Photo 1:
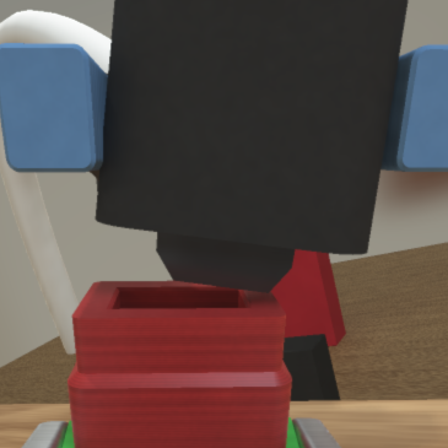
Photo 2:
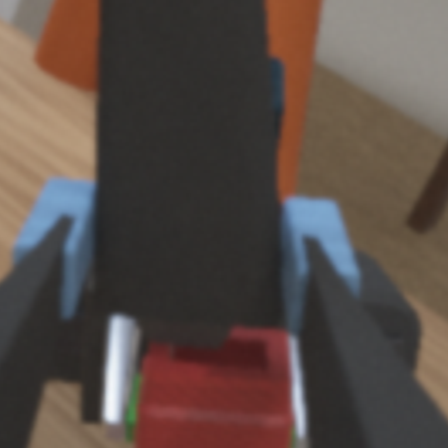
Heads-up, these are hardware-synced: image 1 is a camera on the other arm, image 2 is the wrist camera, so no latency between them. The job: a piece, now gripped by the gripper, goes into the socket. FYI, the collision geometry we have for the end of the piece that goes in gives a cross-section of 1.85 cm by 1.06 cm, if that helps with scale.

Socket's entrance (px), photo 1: (179, 296)
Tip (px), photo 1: (223, 280)
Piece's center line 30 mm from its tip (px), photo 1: (252, 42)
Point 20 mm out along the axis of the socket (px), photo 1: (177, 150)
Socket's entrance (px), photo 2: (220, 350)
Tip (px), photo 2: (189, 336)
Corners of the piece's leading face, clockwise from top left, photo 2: (160, 324), (226, 330), (218, 349), (151, 343)
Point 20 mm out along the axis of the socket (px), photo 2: (230, 260)
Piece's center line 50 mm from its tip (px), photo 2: (183, 91)
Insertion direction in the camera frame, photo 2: [-0.08, 0.94, 0.34]
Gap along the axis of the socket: 2.4 mm
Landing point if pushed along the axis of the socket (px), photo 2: (188, 347)
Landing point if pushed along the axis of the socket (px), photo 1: (222, 296)
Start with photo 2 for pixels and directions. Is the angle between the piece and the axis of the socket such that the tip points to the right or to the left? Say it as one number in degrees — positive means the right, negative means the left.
6
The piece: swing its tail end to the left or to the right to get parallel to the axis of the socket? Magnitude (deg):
Right, 6 degrees
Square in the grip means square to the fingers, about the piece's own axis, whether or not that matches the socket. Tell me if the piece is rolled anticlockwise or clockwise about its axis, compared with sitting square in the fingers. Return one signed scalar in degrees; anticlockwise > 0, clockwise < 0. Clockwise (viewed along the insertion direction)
-10
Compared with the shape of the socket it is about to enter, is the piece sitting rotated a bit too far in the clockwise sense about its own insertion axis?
Yes
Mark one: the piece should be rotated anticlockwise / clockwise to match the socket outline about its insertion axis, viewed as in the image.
anticlockwise
